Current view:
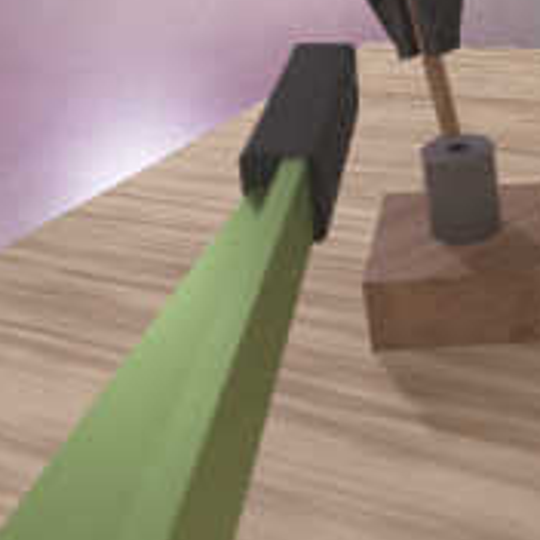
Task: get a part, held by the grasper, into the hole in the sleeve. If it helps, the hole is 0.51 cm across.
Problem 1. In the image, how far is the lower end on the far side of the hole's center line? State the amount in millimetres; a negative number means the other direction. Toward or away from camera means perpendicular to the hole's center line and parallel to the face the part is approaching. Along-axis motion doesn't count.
+2.3

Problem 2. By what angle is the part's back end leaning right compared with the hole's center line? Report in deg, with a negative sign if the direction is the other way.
-8

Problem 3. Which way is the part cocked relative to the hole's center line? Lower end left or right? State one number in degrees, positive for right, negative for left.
+8
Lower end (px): [451, 136]
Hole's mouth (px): [457, 147]
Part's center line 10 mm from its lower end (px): [441, 95]
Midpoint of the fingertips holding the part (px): [429, 54]
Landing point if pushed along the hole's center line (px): [452, 144]
